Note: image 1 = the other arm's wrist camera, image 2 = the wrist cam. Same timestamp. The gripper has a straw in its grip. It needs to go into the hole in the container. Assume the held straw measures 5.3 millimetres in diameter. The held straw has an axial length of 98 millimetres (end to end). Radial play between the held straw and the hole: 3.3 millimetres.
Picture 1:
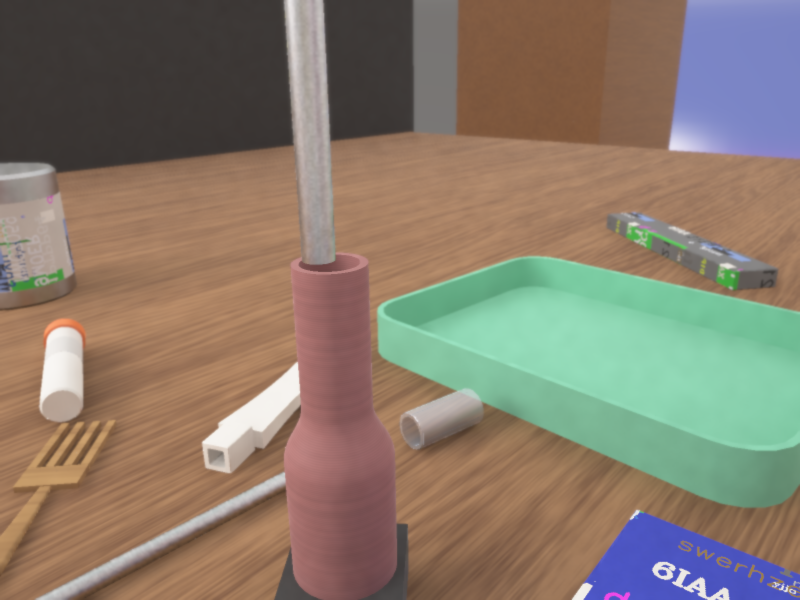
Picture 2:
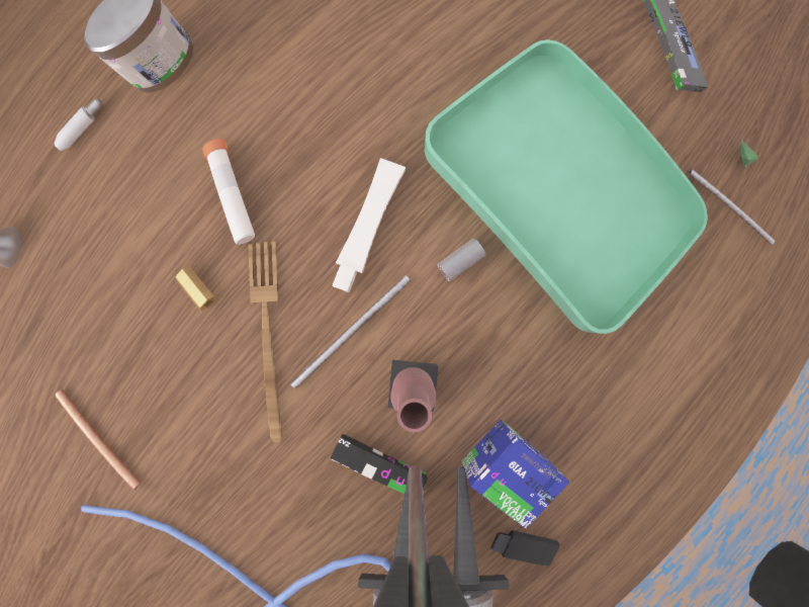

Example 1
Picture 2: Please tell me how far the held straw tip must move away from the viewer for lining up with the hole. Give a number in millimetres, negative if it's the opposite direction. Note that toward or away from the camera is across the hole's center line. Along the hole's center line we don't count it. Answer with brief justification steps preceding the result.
Picture 2: leading end at (415, 471), hole at (414, 415)
Picture 1: leading end at (318, 259), hole at (329, 262)
Let g be the gap along the axis, d the offset away from picture 2's camera, and s the offset to the right in picture 2
s ≈ -0.7 mm
In picture 2 it looks 23.7 mm out along the axis: 0.23 g + 0.97 d + 0.01 s = 23.7
In picture 1 it looks 0.5 mm out along the axis: 0.96 g - 0.28 d - 0.01 s = 0.5
Solving: g = 7.1 mm, d = 22.7 mm
Answer: -22.7
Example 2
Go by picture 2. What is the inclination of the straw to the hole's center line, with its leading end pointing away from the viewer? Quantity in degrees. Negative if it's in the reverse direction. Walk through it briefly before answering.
If it were straight, the straw would be seen about 21° from end-on
It's seen about 21° from end-on
Its back end leans 21 - 21 = 0°
Answer: 0
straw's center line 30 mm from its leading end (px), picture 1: (306, 52)
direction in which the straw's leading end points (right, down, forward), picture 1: [0.01, 0.94, 0.34]
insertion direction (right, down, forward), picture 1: [0.01, 0.94, 0.34]
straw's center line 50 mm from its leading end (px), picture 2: (417, 525)
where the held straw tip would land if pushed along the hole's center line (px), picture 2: (414, 465)
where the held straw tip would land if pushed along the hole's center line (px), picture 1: (321, 303)
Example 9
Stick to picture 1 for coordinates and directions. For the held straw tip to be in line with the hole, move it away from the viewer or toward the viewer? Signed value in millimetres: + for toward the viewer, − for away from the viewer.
-22.6
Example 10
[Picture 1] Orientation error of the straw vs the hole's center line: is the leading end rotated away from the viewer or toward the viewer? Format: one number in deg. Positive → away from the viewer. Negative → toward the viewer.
0
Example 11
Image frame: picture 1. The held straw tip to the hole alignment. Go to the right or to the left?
right
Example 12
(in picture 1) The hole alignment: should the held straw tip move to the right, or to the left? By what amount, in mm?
right, 1.8 mm
